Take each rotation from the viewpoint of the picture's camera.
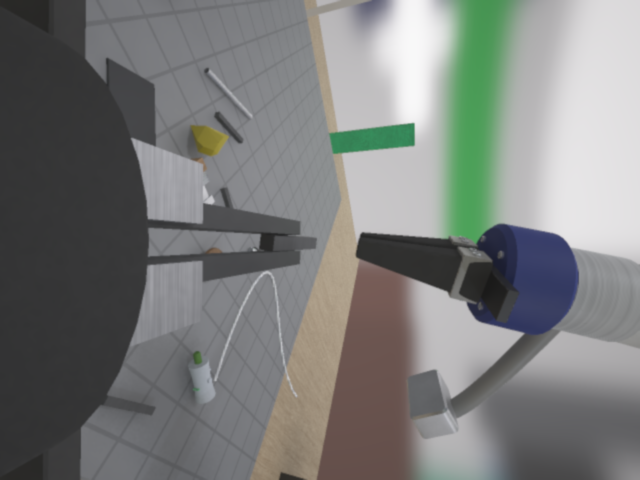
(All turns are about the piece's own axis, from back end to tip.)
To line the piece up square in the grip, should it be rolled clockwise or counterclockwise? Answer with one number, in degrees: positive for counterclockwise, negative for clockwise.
7

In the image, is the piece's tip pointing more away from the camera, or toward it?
away
